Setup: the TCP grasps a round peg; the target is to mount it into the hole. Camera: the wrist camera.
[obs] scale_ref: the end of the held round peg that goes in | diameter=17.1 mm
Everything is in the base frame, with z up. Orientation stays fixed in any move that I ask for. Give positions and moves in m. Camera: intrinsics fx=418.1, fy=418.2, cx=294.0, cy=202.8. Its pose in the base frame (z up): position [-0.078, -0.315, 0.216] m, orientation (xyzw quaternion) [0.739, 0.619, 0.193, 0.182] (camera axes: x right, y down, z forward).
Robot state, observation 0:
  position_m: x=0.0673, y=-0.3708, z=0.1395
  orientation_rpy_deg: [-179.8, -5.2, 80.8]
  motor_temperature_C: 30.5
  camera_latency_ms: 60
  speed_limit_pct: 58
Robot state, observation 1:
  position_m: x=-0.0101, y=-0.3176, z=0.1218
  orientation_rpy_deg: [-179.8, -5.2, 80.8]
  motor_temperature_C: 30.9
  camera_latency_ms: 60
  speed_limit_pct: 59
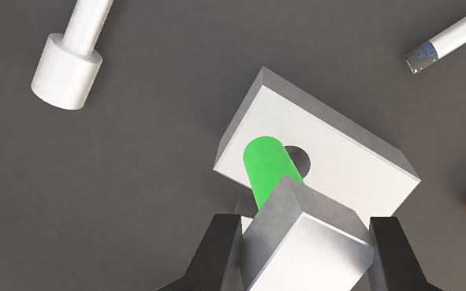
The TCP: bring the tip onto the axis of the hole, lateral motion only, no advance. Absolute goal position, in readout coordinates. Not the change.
x=0.0085, y=-0.3090, z=0.1218
